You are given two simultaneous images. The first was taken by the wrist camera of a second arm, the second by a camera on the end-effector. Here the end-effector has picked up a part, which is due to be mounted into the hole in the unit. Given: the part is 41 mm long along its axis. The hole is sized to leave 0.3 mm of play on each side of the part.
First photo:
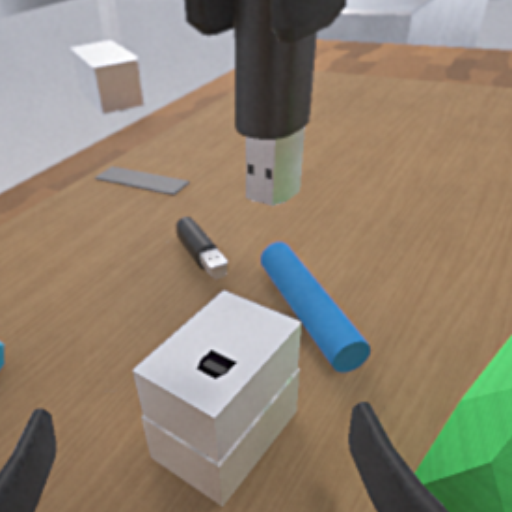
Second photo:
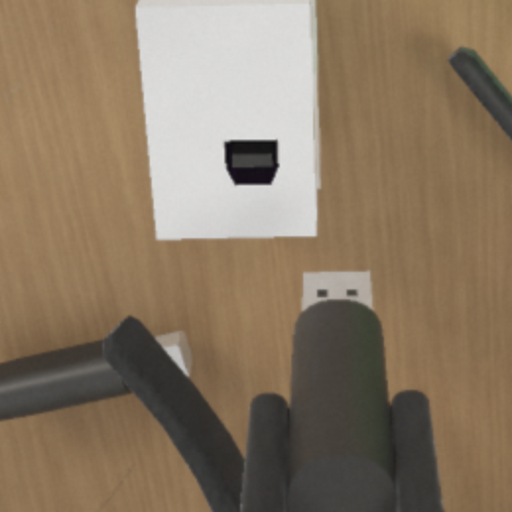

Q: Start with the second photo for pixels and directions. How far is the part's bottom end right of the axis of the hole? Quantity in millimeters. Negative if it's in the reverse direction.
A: 13

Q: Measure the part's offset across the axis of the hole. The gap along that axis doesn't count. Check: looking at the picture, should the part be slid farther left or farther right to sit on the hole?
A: Farther left

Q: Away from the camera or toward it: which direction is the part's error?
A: Toward the camera.

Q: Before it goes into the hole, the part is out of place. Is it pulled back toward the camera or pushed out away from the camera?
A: Pulled back

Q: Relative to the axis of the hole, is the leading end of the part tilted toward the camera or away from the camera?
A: Away
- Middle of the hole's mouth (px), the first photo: (215, 364)
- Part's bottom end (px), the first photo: (269, 195)
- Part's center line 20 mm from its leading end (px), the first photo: (274, 73)
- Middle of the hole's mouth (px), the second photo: (252, 162)
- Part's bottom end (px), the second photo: (337, 297)
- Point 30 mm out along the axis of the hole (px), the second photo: (240, 252)
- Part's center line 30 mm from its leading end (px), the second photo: (340, 442)
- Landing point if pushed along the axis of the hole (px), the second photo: (333, 141)
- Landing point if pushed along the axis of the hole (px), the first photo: (266, 378)
